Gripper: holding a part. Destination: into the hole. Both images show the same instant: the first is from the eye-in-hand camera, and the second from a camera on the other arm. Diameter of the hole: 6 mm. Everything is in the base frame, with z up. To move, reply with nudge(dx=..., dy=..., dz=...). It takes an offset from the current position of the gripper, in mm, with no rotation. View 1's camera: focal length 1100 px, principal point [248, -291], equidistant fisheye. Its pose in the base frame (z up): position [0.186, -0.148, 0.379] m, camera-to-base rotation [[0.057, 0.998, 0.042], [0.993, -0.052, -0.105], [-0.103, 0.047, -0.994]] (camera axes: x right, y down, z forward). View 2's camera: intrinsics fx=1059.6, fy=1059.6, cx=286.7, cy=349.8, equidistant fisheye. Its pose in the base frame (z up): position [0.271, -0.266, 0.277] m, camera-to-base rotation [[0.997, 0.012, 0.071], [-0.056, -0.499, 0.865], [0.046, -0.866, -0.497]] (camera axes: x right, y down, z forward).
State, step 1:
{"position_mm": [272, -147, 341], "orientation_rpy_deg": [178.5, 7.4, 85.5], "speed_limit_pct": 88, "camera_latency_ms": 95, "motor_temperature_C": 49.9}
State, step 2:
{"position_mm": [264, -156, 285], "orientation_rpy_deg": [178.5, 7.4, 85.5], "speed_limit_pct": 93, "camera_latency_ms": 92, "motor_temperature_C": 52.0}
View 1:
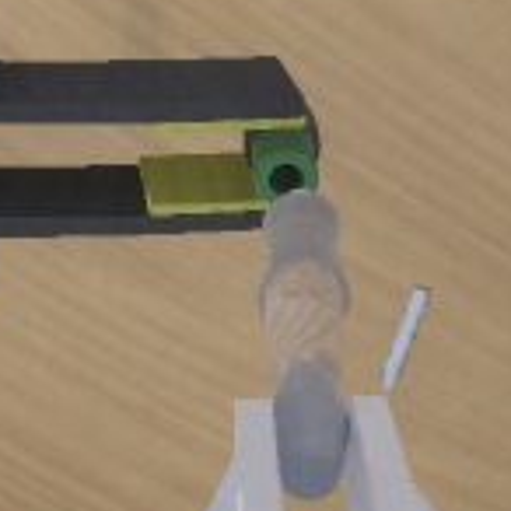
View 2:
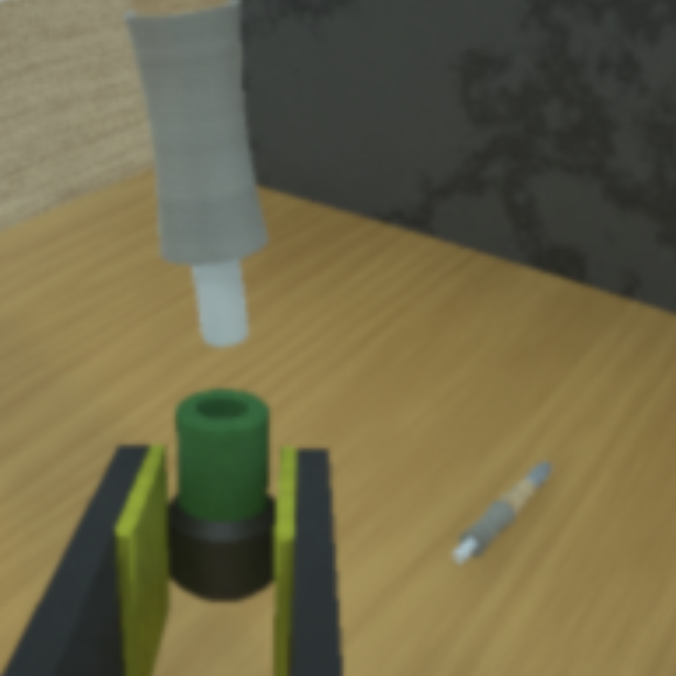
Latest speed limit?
93%
